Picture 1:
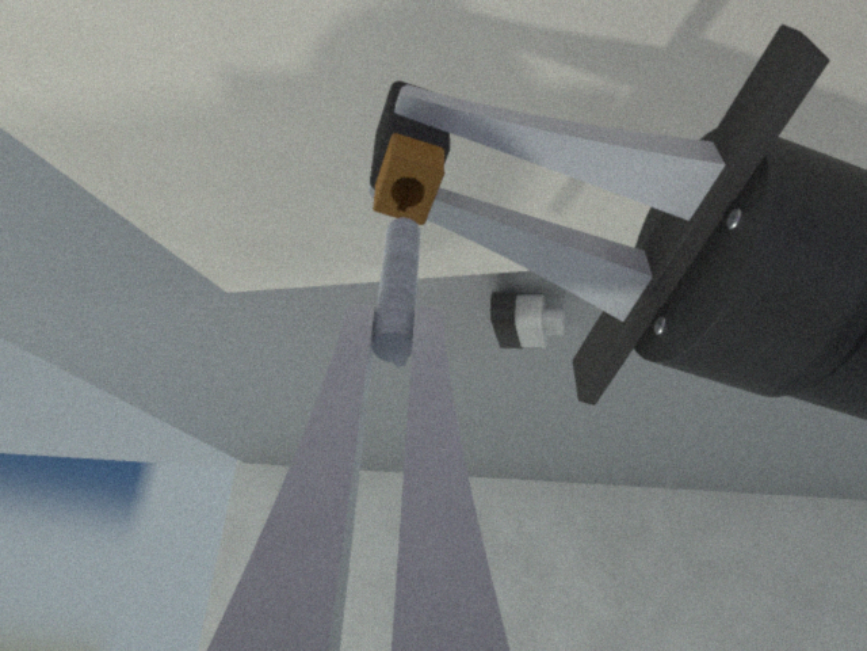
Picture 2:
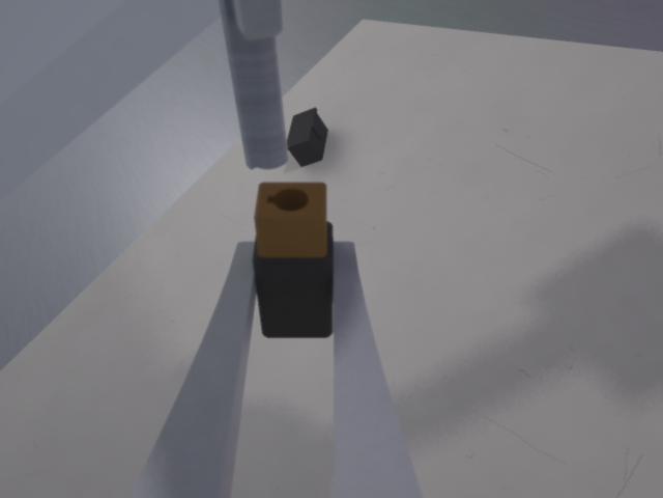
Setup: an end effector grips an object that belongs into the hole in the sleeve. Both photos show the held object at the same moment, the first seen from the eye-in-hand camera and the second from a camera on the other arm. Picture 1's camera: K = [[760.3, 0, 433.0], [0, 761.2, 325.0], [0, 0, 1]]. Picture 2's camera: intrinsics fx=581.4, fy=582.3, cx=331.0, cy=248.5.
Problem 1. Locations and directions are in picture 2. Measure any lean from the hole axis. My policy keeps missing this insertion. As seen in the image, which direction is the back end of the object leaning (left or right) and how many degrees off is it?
Left, 2 degrees
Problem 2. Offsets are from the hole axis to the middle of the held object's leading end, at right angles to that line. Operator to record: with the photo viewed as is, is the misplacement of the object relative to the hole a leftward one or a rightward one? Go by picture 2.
Leftward
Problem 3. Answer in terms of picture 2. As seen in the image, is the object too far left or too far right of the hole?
Too far left
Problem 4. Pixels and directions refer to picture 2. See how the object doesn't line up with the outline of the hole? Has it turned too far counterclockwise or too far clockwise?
counterclockwise
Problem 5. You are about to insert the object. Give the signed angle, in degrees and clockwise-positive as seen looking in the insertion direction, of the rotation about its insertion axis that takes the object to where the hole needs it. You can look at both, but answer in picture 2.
+37°
